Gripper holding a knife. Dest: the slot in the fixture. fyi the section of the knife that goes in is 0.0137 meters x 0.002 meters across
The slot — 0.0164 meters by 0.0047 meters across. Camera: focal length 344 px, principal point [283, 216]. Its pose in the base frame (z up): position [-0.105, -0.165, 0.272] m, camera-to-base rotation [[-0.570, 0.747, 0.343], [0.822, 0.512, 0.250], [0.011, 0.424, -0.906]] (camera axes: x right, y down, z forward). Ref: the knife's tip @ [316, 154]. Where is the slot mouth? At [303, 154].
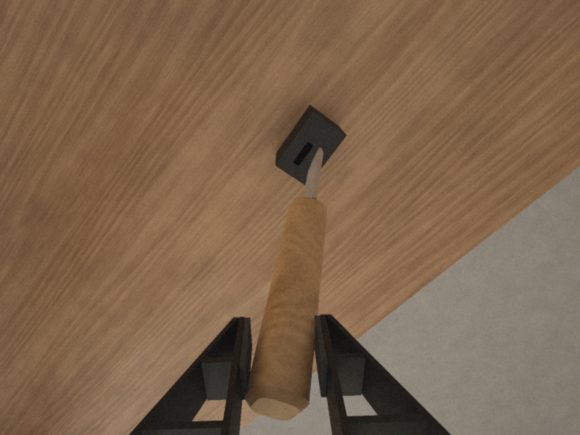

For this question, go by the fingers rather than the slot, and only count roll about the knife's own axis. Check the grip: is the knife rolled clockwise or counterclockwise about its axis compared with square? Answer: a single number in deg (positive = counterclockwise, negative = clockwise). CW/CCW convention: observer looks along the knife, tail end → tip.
-22
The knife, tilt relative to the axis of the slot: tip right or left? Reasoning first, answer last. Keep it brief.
Tip at [316, 154]
50 mm back along its center line: [306, 219]
If it were straight, that would be at [330, 189]
The difference has a component of 21.9 px left
At about 2.61 px/mm, that's 21.9 / 2.61 = 8.4 mm
Its tail end leans asin(8.4 / 50) = 10° that way, so its tip points right
=> right
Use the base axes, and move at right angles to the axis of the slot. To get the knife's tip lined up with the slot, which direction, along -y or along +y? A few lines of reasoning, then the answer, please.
Move right ≈ -3.8 mm, along [-0.57, 0.82, 0.00]
Move down in the image ≈ 11.5 mm, along [0.82, 0.57, 0.00]
y: -3.8 × 0.82 + 11.5 × 0.57 = 3.4 mm
=> +y
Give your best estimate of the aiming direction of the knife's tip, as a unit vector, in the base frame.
[-0.32, -0.01, -0.95]
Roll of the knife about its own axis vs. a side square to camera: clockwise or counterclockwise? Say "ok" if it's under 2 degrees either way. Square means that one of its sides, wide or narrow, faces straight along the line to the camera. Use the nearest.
clockwise
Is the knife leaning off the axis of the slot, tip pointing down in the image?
no
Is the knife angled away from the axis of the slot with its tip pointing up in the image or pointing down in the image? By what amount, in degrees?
16 degrees up
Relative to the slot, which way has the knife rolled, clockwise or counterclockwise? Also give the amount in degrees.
12 degrees counterclockwise
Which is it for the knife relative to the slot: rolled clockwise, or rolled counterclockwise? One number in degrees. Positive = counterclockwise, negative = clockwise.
12
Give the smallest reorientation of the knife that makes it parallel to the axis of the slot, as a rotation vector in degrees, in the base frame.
[1, -18, 0]
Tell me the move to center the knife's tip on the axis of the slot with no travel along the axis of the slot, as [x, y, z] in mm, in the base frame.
[11.6, 3.5, 0.0]
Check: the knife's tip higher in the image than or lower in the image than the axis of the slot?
higher
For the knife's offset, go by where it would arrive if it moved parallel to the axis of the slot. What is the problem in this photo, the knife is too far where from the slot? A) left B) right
B
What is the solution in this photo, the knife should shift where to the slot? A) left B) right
A
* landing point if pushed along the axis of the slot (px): [309, 135]
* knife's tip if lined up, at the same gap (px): [308, 176]
